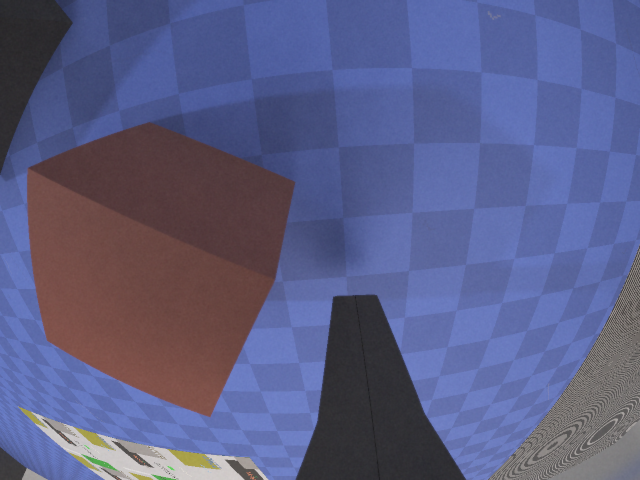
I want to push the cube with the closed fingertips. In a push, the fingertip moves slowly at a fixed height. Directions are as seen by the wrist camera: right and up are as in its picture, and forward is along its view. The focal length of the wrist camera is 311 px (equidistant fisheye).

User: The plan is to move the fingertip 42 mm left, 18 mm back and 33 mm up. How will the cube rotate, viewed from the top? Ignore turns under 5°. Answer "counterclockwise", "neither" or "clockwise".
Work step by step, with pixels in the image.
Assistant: The push goes from (354, 302) to (202, 188).
In the image, it goes mostly left.
The center of mass is at (165, 258). Projected to the push's height, it's at (183, 235).
The push's line passes above the center of mass.
Pushing left, above the center of mass, turns it counterclockwise.
Answer: counterclockwise

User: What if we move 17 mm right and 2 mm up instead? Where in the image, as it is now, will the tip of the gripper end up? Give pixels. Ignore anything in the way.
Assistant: (406, 296)

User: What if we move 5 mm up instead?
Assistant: (354, 287)
